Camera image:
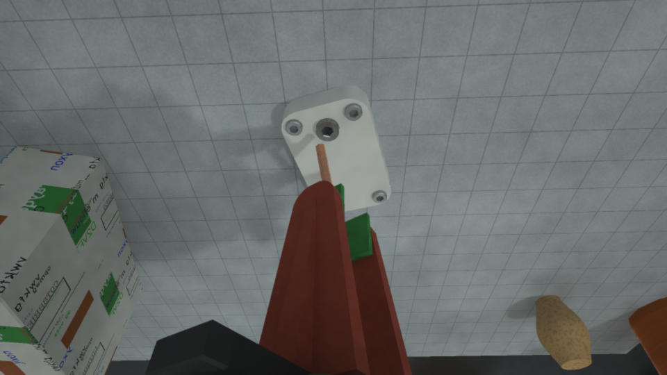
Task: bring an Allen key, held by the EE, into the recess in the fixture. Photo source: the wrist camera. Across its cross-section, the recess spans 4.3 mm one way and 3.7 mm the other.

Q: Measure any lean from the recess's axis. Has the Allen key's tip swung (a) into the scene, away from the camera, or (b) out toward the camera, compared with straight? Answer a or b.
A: b
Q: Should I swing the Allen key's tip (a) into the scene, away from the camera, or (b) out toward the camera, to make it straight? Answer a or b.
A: a
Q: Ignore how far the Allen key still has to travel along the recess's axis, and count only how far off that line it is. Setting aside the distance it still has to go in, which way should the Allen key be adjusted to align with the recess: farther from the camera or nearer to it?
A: Nearer
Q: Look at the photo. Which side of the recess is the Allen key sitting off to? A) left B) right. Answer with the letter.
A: A
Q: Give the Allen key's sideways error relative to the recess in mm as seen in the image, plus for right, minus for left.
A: -2.5 mm
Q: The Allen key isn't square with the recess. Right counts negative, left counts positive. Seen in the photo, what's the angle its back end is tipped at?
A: -11°
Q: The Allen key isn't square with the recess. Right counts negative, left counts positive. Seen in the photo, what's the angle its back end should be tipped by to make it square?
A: 11°
